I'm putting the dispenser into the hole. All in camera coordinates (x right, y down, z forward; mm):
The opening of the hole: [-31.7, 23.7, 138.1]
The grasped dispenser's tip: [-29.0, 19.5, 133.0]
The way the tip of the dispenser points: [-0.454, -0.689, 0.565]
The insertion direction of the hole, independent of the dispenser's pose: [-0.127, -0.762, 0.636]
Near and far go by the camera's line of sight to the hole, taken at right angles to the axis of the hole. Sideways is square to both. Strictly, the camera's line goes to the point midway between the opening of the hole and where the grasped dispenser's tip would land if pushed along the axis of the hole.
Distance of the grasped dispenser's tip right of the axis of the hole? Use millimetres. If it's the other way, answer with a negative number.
+1.5
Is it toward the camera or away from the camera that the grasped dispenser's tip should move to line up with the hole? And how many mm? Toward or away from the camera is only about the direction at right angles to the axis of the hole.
7.1 mm away
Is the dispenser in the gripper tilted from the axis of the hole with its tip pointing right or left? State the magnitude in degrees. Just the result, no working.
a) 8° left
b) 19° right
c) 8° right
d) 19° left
d
